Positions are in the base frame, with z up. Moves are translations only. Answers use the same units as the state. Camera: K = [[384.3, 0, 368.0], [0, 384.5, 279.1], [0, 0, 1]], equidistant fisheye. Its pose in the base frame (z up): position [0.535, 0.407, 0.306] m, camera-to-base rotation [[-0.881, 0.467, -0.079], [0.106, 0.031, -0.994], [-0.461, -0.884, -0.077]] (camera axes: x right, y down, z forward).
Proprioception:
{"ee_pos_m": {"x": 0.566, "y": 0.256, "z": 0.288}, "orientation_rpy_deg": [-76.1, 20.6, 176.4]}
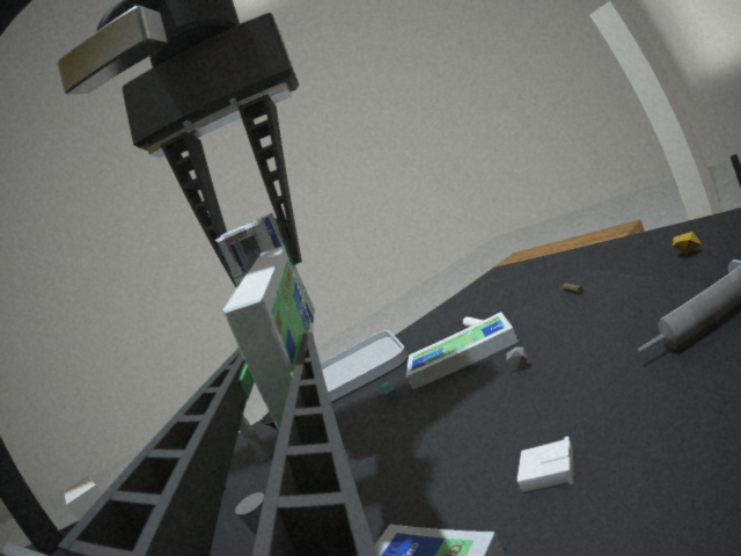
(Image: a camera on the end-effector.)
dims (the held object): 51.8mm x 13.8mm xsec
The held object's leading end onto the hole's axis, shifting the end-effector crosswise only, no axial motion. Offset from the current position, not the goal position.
{"x": 0.013, "y": 0.001, "z": 0.011}
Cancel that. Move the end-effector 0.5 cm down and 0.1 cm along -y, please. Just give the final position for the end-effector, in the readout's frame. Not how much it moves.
{"x": 0.566, "y": 0.255, "z": 0.283}
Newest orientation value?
[-76.1, 20.6, 176.4]
